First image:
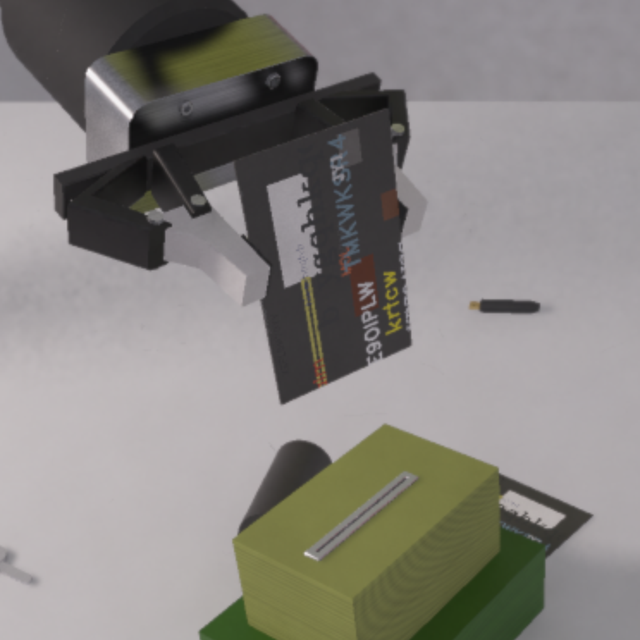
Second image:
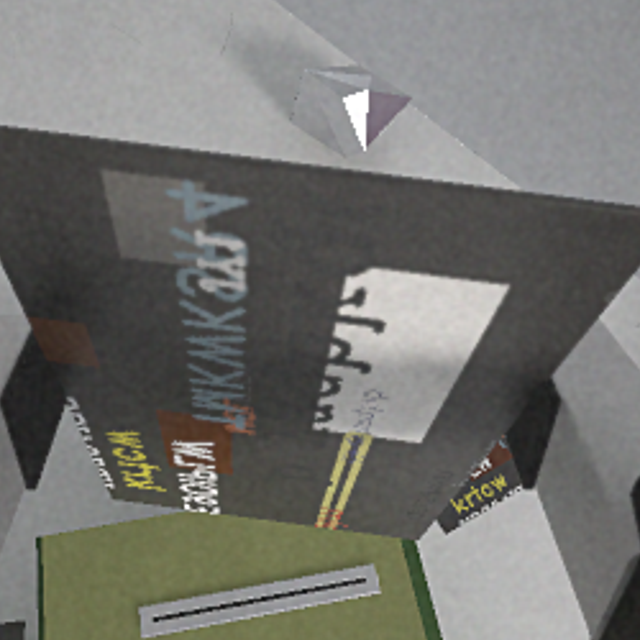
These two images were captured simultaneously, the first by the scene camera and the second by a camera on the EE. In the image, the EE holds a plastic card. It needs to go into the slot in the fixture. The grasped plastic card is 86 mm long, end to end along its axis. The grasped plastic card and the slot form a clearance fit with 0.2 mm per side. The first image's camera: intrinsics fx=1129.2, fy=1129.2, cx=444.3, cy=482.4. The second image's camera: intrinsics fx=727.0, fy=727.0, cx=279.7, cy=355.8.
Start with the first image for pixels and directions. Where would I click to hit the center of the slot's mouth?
(363, 512)

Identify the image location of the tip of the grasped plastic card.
(348, 374)

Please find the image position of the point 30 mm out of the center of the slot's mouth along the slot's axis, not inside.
(357, 448)

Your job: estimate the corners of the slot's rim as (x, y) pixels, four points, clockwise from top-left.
(317, 549), (404, 478), (406, 479), (320, 550)

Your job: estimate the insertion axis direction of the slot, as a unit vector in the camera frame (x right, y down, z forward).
[0.04, 0.80, 0.60]

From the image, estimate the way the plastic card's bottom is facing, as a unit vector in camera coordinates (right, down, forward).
[0.07, 0.77, 0.63]

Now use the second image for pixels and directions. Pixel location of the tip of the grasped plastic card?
(265, 517)

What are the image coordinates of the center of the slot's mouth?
(260, 599)

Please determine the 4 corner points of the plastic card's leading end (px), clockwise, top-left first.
(121, 496), (410, 534), (410, 539), (120, 501)

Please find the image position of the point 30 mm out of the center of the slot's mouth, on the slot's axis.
(256, 573)

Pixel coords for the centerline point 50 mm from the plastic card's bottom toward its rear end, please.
(279, 389)

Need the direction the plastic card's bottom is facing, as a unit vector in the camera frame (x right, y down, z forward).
[-0.05, 0.49, 0.87]

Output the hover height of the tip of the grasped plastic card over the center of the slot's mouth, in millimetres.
64 mm

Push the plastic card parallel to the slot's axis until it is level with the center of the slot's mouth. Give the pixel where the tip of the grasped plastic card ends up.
(269, 589)

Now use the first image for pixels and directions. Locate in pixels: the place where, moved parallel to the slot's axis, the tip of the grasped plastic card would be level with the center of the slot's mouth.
(362, 518)

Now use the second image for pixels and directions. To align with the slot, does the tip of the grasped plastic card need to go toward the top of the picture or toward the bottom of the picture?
down

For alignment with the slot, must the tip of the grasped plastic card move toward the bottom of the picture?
yes

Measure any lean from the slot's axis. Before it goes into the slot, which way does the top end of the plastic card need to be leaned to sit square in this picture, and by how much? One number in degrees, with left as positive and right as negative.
3°

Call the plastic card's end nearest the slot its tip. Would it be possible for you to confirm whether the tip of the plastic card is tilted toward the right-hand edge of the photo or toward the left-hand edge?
It is tilted toward the left-hand edge.

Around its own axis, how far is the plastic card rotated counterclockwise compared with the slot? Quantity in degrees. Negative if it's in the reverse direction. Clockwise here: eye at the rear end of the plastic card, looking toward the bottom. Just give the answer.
-17

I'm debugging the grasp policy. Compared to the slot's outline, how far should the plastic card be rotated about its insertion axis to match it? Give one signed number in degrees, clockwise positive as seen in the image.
-17°

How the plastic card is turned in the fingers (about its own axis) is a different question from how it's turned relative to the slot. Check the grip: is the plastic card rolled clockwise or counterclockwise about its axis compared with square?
clockwise

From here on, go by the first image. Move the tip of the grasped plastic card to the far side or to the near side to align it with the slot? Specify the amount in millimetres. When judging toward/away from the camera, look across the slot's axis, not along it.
far side, 3 mm

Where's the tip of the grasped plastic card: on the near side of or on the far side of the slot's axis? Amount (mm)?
near side, 3 mm
